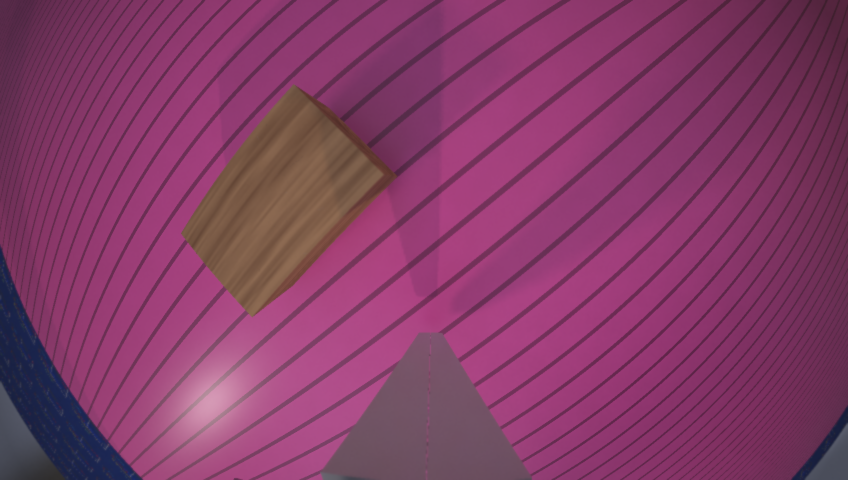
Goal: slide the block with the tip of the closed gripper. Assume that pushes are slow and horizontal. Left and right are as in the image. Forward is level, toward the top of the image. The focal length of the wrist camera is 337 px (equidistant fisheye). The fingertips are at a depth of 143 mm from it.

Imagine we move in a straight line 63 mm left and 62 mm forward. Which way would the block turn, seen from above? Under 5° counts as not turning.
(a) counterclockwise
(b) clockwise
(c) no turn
b

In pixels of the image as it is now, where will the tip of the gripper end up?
[281, 196]
